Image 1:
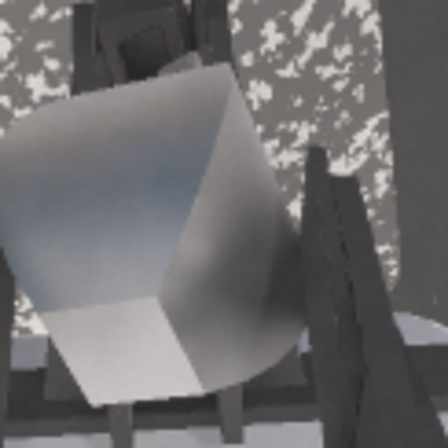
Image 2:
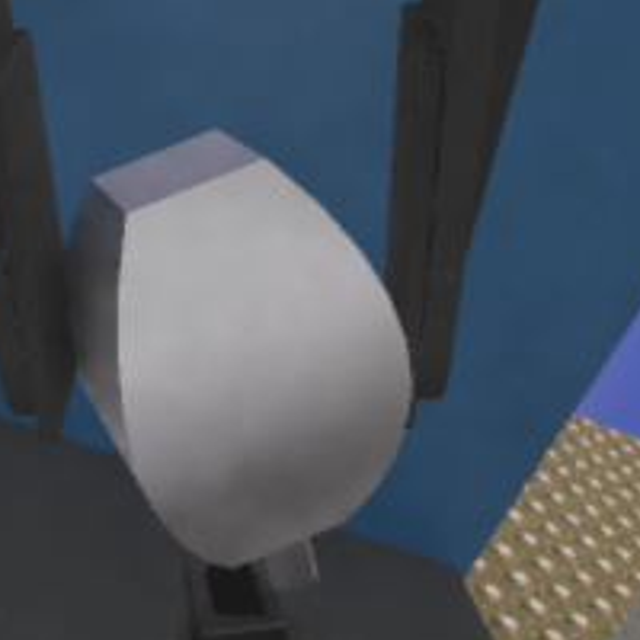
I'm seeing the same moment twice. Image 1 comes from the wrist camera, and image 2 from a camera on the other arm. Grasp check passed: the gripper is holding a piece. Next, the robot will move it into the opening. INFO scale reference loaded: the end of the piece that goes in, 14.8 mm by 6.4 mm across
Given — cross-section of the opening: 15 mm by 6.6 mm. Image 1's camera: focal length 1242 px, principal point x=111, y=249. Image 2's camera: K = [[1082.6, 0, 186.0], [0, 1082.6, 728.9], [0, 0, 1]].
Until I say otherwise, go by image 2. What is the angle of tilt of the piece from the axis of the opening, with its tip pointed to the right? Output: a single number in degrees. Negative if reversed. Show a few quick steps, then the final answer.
Tip at x=278, y=563
50 mm back along its center line: x=176, y=179
If it were straight, that would be at x=278, y=160
The difference has a component of 102.0 px to the left
At about 9.63 px/mm, that's 102.0 / 9.63 = 10.6 mm
Its tail end leans asin(10.6 / 50) = 12° that way, so its tip points to the right
Final answer: 12
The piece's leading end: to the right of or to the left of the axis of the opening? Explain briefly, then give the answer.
Tip at x=278, y=563, opening at x=232, y=585
Gap along the axis ≈ 4.2 mm
Pushed straight in, it lands at x=278, y=589
Its miss has a component of 45.6 px to the right
Scale that way ≈ 7.26 px/mm
Offset = 45.6 / 7.26 = 6.3 mm
Final answer: Right
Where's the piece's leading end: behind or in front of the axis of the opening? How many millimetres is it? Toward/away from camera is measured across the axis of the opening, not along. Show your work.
Image 2: tip at x=278, y=563, opening at x=232, y=585
Image 1: tip at x=193, y=94, opening at x=149, y=73
Let g be the gap along the axis, d the offset away from image 2's camera, and s the offset to the right in image 2
s ≈ 6.3 mm
In image 2 it looks 2.6 mm out along the axis: 0.82 g + 0.58 d - 0.01 s = 2.6
In image 1 it looks 3.3 mm out along the axis: 0.56 g - 0.83 d - 0.01 s = 3.3
Solving: g = 4.1 mm, d = -1.3 mm
Final answer: In front, 1.3 mm
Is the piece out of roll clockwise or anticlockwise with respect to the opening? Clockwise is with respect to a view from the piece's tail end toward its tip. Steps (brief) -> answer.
Across its tip, its midline runs from x=257, y=572 to x=299, y=555
Matched to the opening, that would run from x=256, y=570 to x=300, y=557
So it's rolled about 9° anticlockwise
Final answer: Anticlockwise
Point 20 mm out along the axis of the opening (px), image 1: x=152, y=157
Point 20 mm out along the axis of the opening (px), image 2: x=228, y=454
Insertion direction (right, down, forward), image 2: [0.06, 0.73, 0.68]
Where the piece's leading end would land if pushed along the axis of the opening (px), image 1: x=192, y=78
